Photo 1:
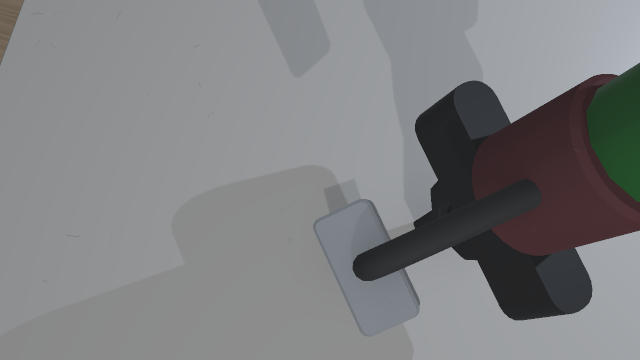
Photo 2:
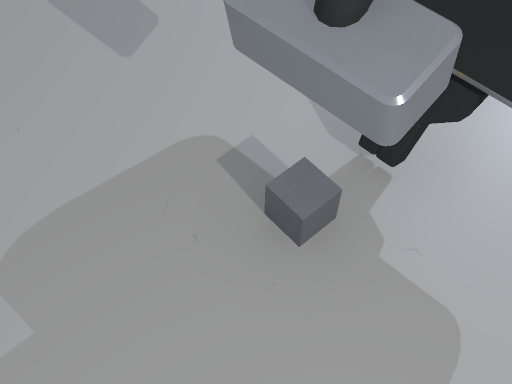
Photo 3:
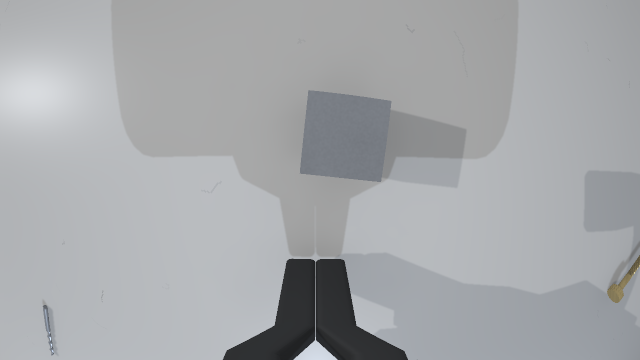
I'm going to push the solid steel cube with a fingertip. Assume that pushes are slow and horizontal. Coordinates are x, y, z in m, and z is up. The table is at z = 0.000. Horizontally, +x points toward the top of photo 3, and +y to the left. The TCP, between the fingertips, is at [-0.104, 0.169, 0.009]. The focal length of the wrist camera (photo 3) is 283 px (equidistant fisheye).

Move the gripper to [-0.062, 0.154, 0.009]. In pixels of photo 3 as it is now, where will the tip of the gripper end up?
[362, 151]

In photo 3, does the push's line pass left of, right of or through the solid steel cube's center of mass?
Right of it

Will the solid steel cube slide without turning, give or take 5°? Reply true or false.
false
